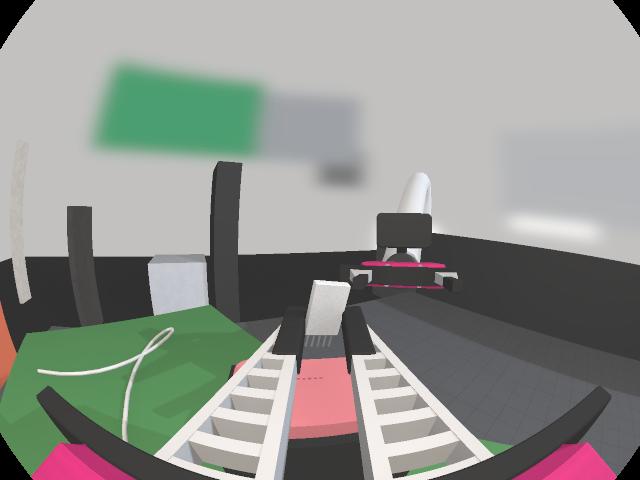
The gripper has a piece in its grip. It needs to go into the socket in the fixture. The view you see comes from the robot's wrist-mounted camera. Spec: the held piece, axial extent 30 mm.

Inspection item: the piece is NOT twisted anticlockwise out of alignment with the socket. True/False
False
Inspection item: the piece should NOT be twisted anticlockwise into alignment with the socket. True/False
True
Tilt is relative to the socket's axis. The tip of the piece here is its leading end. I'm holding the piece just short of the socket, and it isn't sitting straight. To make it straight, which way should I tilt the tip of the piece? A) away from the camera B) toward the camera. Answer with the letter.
B
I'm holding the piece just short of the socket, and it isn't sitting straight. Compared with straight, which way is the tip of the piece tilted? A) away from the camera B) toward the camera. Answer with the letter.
A
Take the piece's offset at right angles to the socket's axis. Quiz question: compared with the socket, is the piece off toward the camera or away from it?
Away from it
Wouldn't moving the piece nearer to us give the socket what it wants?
Yes
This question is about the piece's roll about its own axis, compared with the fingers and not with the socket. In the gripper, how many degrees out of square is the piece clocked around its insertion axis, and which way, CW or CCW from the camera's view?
17° CCW
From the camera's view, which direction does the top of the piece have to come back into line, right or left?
Left
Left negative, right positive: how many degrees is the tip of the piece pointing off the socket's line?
-8°
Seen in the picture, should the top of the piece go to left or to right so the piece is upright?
left
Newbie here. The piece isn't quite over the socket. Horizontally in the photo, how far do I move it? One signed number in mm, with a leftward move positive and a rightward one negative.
+2.6 mm
